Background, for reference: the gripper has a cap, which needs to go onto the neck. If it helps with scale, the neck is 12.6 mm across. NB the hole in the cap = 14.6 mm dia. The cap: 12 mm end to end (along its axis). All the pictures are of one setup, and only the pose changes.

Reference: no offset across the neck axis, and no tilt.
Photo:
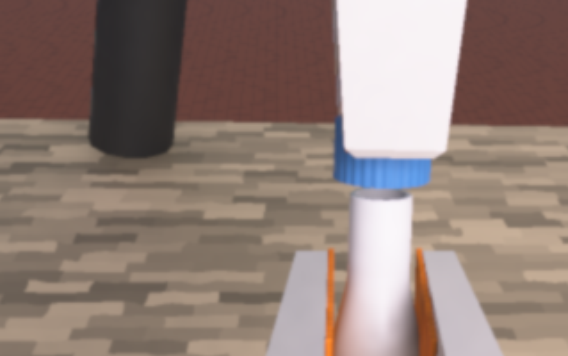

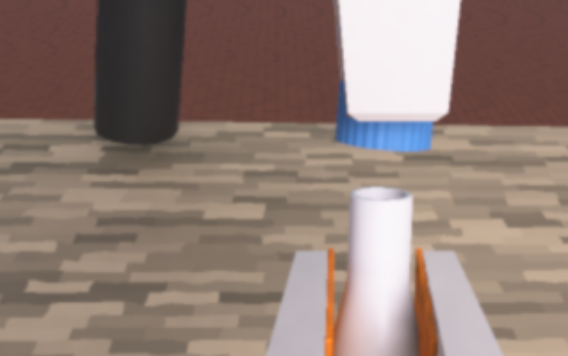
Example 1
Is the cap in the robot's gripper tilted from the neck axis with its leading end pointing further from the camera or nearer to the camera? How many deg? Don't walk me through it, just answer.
2° nearer
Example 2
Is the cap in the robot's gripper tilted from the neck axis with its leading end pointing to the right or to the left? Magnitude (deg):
3° left
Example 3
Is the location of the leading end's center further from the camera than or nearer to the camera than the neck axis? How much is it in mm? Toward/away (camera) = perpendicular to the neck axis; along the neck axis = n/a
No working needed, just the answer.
2.3 mm further
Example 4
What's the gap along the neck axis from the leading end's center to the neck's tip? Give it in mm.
9.9 mm

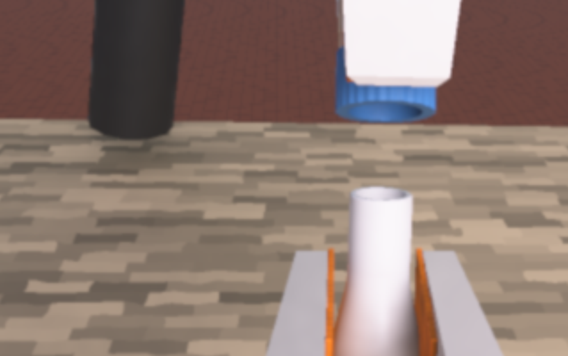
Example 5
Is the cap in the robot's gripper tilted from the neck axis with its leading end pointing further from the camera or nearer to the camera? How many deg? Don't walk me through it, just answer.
21° nearer
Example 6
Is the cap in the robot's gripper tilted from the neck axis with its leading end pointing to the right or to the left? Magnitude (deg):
2° right
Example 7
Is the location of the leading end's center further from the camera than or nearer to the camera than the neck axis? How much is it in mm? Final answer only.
4.0 mm nearer
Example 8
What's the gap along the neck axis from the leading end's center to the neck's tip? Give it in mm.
17.0 mm

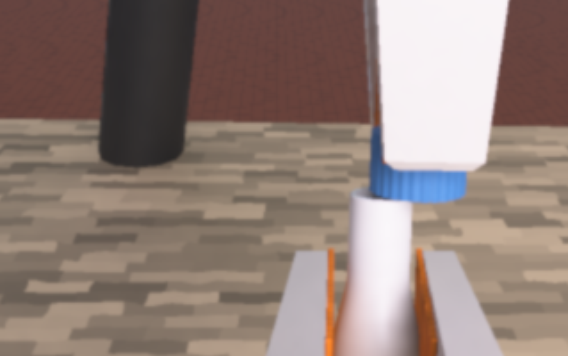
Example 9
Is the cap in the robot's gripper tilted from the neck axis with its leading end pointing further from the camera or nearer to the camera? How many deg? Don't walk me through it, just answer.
2° further
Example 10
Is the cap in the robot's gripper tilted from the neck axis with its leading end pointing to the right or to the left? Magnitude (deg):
0°
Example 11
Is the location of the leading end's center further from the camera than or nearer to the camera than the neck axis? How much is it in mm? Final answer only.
0.8 mm further
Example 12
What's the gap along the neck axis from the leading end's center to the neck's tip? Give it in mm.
0.9 mm

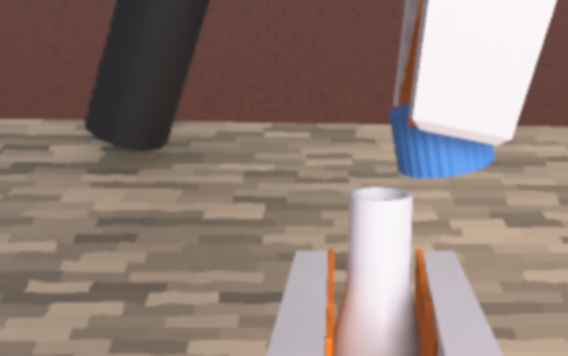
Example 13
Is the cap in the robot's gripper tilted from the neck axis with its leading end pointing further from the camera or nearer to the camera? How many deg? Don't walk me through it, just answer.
4° further
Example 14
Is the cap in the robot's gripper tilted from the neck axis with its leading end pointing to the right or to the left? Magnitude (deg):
11° right
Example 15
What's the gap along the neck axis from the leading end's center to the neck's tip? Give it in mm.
6.5 mm

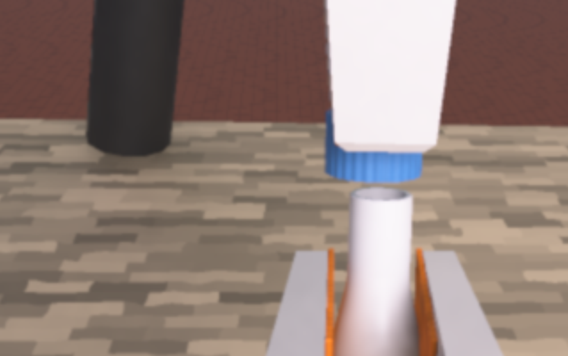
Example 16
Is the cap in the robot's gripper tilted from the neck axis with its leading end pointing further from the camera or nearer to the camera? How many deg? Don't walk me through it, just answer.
0°
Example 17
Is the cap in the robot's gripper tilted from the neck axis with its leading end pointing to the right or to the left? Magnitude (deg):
0°
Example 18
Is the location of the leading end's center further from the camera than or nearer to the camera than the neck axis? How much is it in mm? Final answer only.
0.1 mm nearer
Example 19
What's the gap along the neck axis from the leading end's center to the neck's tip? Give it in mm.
4.3 mm

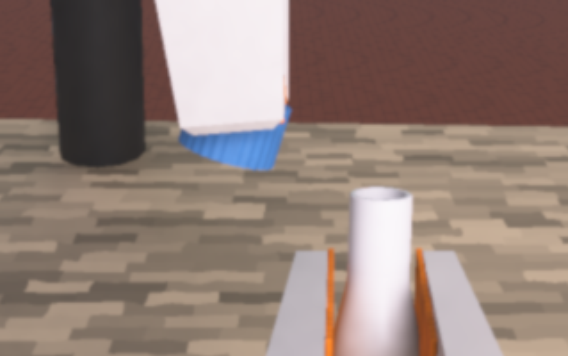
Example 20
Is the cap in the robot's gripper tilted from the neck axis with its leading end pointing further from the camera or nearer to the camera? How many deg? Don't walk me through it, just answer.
1° further
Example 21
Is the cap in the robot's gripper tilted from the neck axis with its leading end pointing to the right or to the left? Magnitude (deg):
16° left
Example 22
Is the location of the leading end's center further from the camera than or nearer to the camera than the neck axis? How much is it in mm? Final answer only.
1.7 mm nearer
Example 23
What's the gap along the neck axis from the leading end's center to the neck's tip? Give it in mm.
8.0 mm

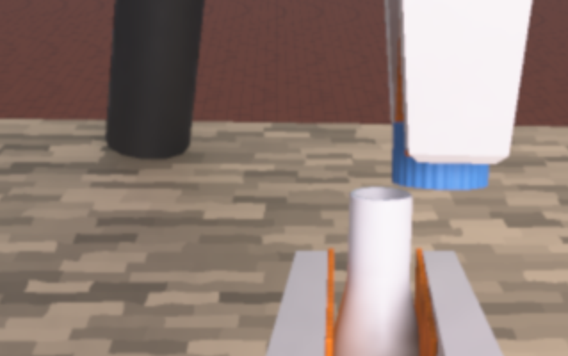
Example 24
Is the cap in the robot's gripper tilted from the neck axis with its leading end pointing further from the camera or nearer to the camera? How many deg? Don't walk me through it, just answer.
5° nearer
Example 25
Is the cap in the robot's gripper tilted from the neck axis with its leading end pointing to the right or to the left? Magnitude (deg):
1° right
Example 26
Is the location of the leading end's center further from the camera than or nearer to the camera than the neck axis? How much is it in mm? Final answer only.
2.0 mm further
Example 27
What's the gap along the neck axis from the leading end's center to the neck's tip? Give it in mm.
2.3 mm
